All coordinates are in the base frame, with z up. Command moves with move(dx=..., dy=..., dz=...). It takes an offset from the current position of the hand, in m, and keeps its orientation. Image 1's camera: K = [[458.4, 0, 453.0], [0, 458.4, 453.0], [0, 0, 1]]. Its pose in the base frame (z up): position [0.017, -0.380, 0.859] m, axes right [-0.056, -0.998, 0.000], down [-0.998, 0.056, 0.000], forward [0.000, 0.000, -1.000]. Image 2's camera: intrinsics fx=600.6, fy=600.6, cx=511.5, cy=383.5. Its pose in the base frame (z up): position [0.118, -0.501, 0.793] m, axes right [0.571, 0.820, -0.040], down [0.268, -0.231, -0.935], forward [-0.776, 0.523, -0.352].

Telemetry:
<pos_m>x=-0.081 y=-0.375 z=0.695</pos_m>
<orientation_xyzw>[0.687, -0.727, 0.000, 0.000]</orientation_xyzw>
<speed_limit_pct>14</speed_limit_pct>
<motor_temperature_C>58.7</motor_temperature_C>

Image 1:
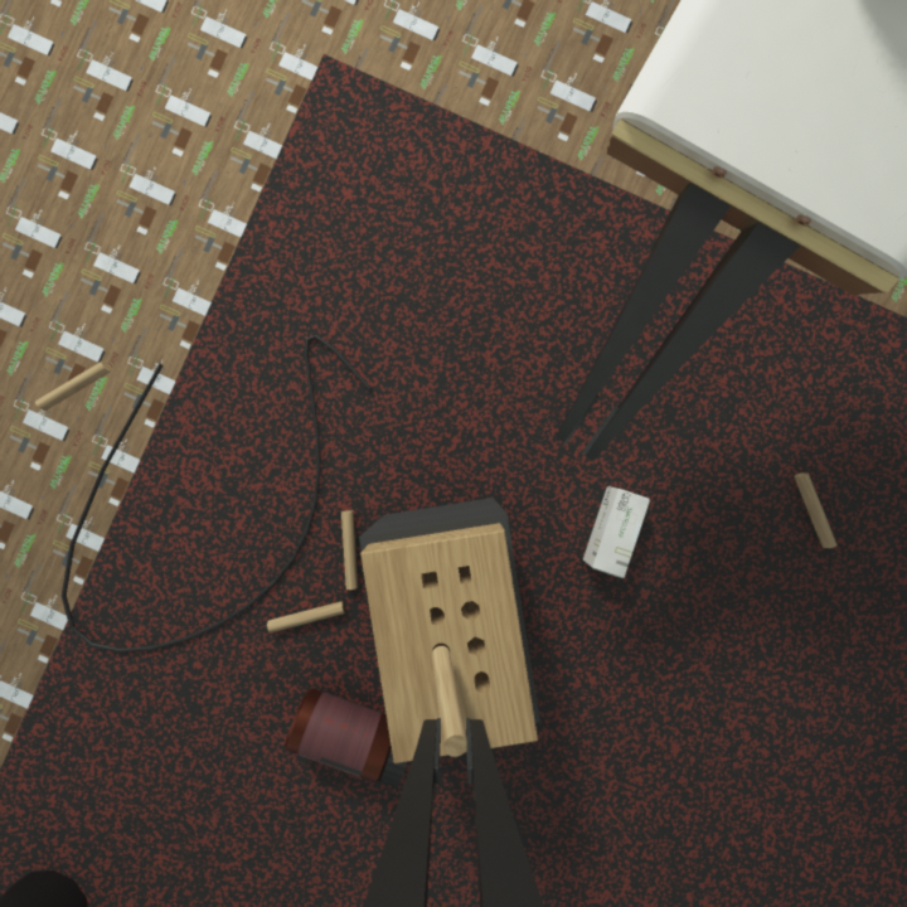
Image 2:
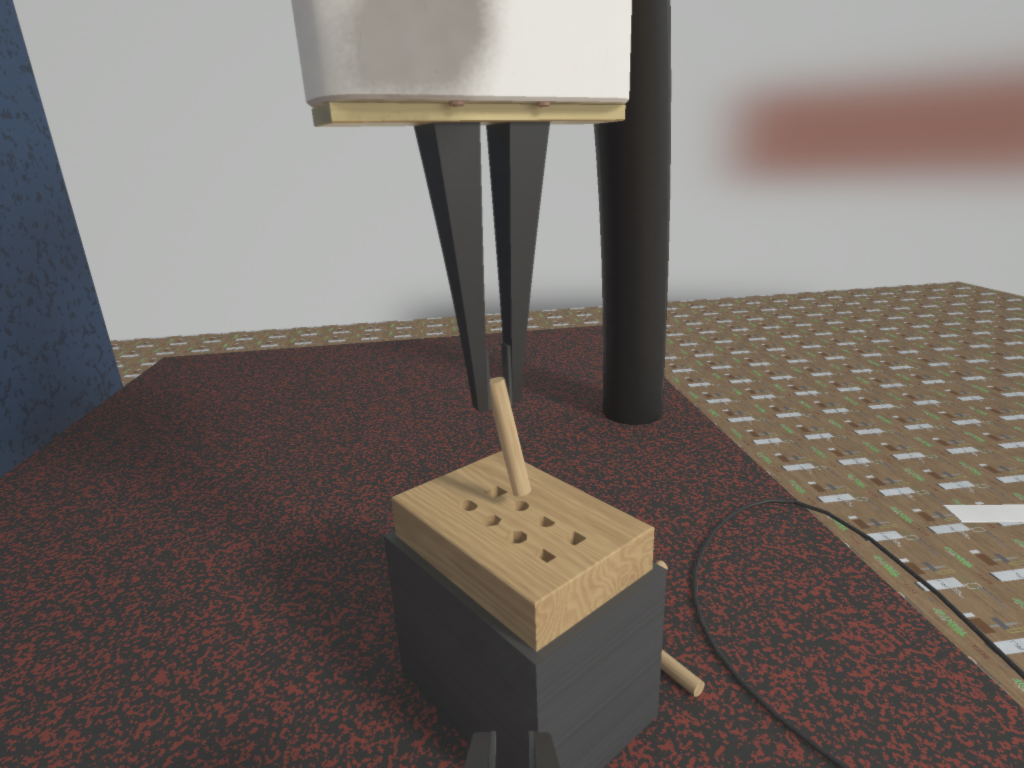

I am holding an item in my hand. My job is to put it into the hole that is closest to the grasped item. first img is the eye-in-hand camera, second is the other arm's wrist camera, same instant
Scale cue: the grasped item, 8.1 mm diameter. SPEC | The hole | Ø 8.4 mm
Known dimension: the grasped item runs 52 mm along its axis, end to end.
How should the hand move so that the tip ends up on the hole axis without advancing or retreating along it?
move(dx=-0.003, dy=0.000, dz=0.000)
